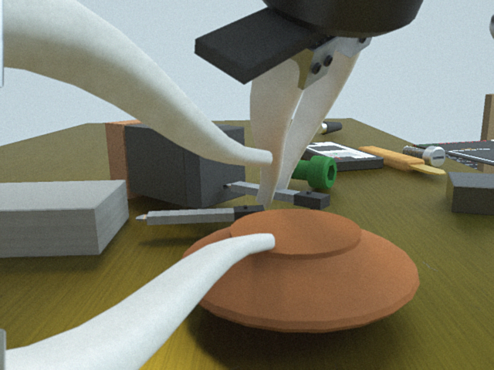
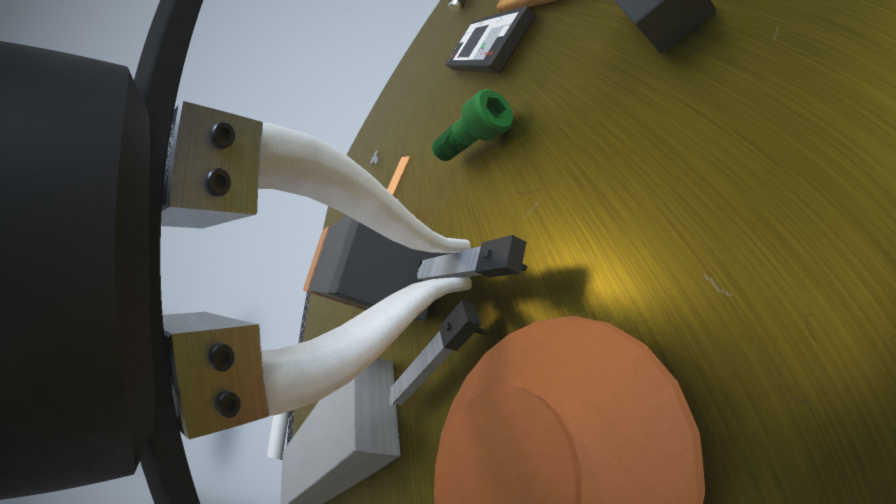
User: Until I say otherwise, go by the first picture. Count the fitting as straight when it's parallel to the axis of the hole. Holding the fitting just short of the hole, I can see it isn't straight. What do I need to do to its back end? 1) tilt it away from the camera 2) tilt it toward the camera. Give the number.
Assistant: 2
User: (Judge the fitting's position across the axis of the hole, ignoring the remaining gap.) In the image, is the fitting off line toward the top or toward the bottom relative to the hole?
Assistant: Toward the top
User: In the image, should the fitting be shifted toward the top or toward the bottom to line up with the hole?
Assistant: Toward the bottom
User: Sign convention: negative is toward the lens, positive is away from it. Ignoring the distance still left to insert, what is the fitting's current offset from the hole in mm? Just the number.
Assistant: -3
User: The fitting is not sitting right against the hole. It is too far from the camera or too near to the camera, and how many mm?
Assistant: Too near to the camera, by 3 mm.
